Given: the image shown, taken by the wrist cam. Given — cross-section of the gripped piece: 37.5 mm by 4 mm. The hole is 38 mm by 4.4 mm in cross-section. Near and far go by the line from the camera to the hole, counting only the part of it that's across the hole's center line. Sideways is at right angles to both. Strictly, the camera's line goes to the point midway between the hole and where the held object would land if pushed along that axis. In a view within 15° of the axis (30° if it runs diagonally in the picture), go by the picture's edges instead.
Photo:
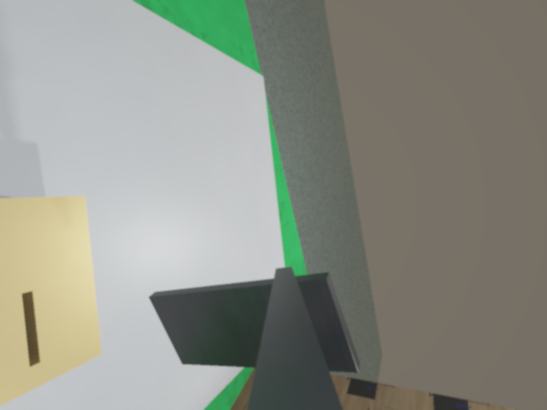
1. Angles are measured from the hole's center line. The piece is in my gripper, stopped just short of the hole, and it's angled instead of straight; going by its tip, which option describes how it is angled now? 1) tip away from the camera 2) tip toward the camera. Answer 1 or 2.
1

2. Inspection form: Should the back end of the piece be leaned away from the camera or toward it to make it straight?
The back end should be leaned 4° away from the camera.

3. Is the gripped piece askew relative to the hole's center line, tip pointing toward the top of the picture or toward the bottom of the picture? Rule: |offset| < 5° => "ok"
Down

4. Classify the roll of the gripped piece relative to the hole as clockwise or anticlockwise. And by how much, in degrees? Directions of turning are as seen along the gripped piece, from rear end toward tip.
Anticlockwise, 17°

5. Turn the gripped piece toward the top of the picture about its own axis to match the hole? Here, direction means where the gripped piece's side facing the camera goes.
Yes

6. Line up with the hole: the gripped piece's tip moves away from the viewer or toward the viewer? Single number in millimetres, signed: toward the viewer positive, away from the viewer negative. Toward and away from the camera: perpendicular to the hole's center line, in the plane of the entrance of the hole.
18.7

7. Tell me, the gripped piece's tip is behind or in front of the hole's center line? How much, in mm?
Behind, 18.7 mm
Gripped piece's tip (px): (168,328)
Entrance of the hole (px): (31,328)
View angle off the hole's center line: 26°
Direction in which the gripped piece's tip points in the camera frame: [-0.86, 0.21, 0.46]
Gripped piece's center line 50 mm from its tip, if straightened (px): (260,343)
